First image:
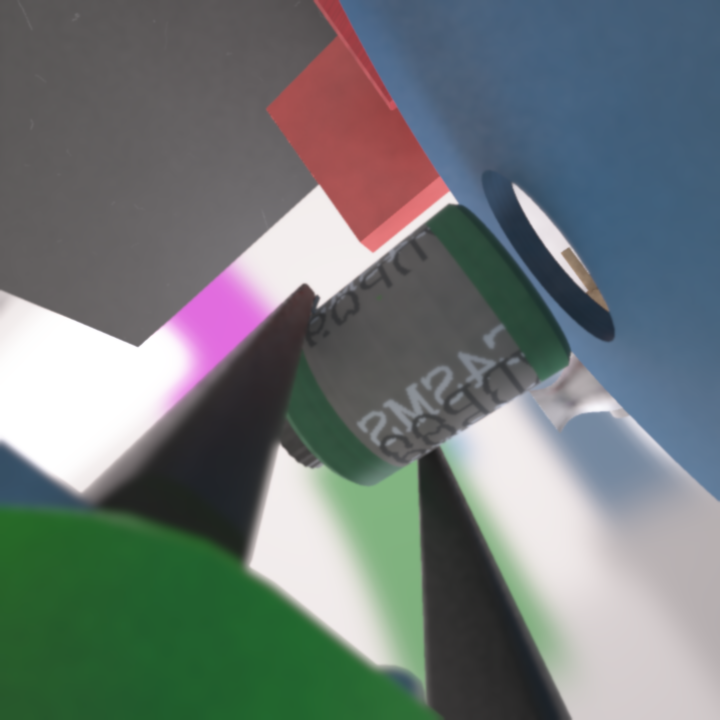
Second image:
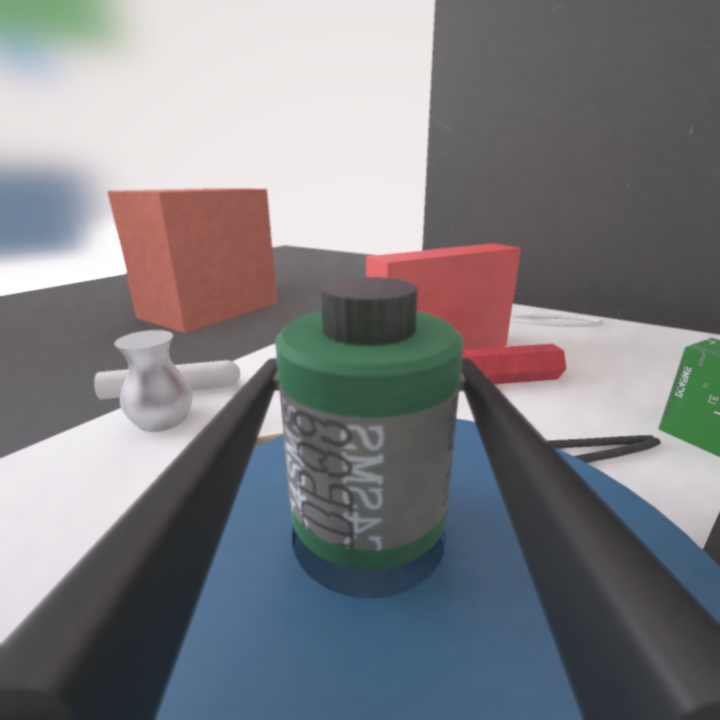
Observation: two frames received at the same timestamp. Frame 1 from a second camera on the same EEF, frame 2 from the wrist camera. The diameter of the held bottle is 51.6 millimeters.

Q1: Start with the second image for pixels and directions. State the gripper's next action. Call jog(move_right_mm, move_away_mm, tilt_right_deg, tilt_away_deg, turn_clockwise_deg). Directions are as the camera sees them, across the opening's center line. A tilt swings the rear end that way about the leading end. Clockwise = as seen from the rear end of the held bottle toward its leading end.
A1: jog(0.0, 0.3, 0, 0, 0)
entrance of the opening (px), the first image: (542, 258)
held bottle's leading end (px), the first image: (512, 280)
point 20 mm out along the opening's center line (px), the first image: (476, 305)
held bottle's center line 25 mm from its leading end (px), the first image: (433, 335)
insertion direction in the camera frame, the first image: [0.78, -0.57, -0.27]
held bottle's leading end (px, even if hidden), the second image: (368, 508)
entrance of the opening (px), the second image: (368, 528)
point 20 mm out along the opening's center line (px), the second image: (368, 482)
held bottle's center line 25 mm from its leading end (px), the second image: (368, 446)
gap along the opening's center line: 9.0 mm
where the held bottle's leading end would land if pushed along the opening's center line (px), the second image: (368, 528)
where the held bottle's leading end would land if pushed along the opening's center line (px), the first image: (543, 258)
